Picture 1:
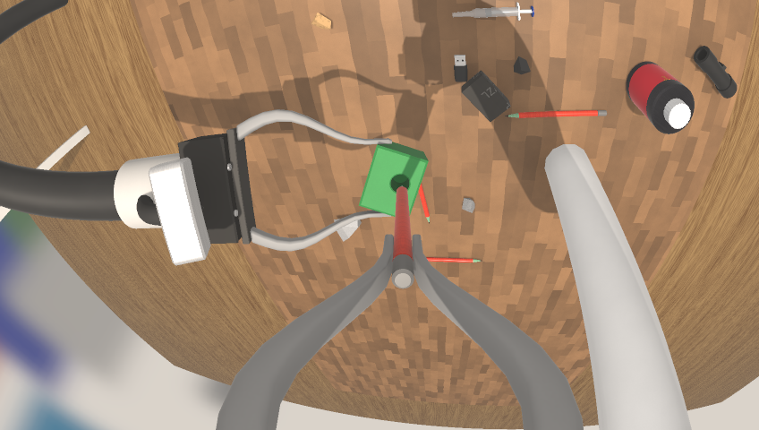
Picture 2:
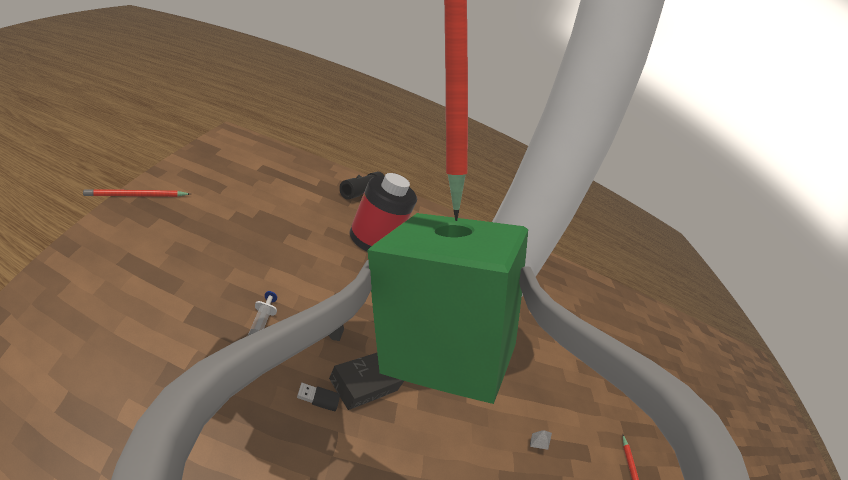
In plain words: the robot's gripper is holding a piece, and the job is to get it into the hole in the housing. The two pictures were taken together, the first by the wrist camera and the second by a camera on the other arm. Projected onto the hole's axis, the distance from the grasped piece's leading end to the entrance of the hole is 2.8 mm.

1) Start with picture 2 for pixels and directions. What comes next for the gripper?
It's lined up and straight, so guide it straight in.
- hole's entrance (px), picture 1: [400, 183]
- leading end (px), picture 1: [401, 186]
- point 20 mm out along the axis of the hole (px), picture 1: [399, 190]
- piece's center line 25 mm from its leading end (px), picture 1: [402, 195]
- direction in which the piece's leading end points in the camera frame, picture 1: [0.06, -0.30, 0.95]
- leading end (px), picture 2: [456, 220]
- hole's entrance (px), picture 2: [453, 229]
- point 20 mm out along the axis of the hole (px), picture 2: [453, 171]
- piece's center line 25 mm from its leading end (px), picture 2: [456, 147]
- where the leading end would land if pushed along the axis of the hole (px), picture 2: [456, 228]
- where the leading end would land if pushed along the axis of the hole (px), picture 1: [401, 185]
